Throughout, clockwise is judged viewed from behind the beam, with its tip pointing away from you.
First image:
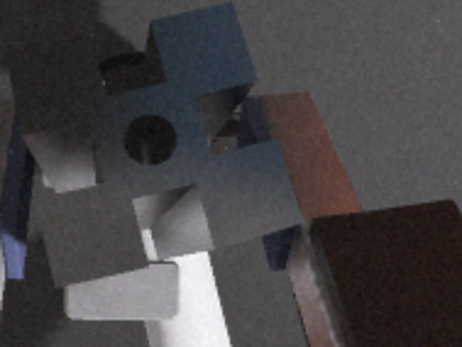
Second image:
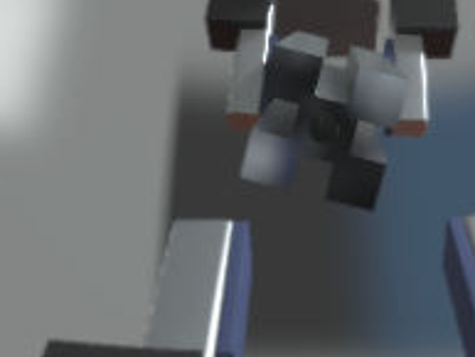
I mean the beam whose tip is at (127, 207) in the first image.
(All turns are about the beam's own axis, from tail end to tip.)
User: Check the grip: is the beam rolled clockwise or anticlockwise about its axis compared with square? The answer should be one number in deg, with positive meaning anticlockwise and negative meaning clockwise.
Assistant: 13
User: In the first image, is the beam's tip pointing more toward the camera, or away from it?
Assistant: away
